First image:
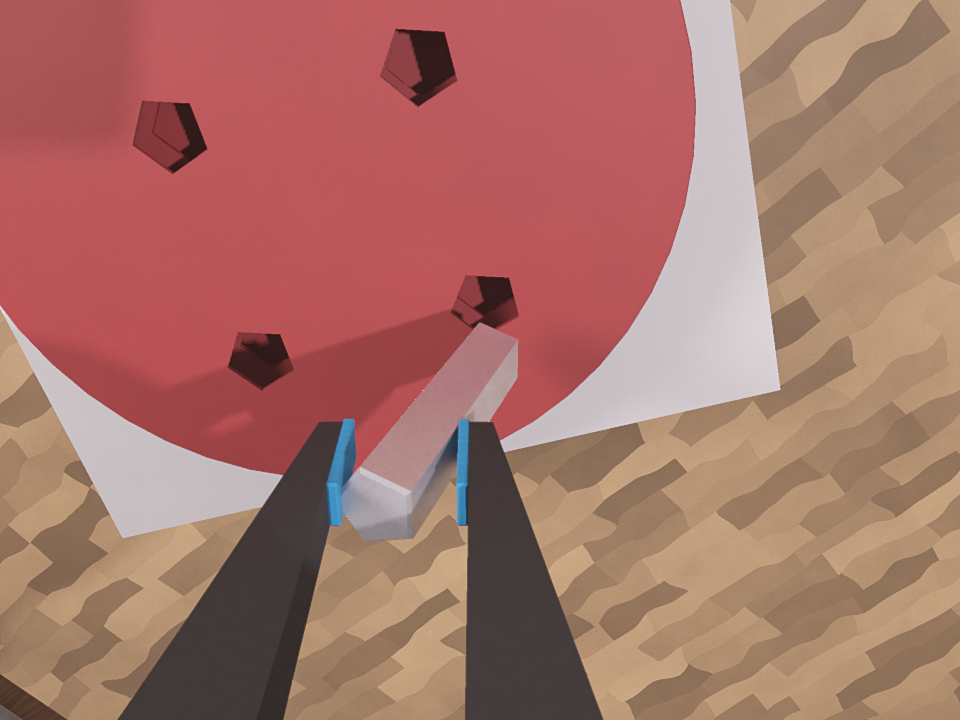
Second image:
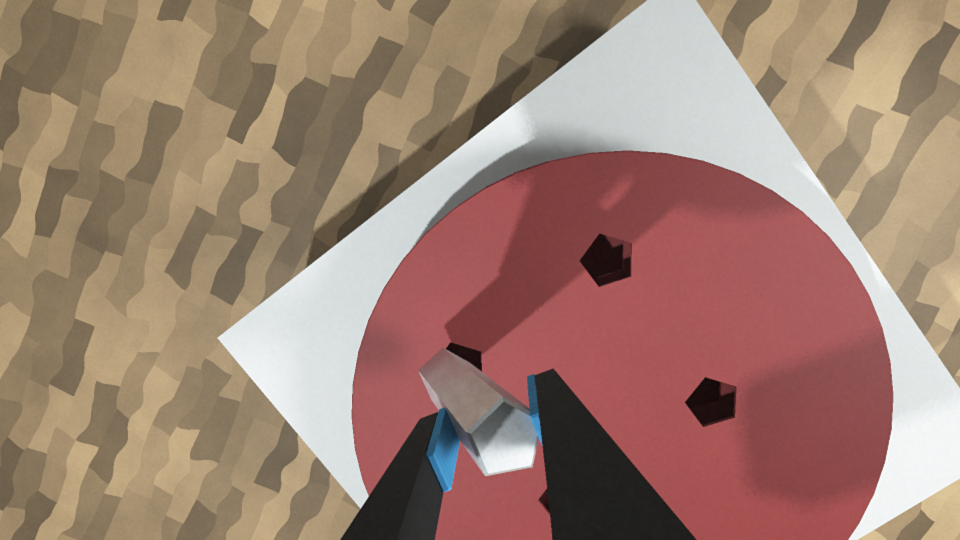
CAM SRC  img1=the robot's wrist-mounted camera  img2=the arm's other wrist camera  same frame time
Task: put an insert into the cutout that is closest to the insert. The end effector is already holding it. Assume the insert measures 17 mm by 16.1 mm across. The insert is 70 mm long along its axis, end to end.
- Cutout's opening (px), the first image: (485, 304)
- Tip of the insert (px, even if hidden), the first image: (491, 353)
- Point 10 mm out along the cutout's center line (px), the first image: (485, 318)
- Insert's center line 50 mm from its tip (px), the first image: (415, 455)
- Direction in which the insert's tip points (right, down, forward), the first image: [0.32, -0.42, 0.85]
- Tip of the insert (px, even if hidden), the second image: (444, 374)
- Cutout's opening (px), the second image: (459, 367)
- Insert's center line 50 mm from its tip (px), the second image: (483, 414)
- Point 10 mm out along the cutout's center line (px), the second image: (457, 376)
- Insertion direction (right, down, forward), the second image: [0.05, -0.17, 0.98]
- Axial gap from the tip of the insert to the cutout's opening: 20 mm
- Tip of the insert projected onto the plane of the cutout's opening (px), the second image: (450, 355)
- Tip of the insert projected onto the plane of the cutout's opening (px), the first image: (490, 322)
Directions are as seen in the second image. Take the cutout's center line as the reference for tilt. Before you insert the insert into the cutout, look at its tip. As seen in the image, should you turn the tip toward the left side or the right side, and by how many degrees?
The right side, 14 degrees
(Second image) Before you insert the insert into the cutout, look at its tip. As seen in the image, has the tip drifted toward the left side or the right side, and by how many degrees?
The left side, 14 degrees
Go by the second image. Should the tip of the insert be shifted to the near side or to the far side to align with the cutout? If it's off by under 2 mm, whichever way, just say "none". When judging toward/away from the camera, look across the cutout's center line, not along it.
Far side
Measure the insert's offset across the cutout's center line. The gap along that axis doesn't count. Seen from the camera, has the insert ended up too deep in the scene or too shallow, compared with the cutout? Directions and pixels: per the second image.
Too shallow
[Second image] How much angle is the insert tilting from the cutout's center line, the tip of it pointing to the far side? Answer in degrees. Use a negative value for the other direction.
13
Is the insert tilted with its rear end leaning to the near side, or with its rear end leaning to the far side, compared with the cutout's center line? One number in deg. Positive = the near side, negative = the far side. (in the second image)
13
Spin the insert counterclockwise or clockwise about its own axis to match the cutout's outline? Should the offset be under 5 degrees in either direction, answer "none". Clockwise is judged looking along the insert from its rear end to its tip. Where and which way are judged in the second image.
Counterclockwise
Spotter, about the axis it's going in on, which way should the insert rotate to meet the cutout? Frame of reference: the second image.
Counterclockwise
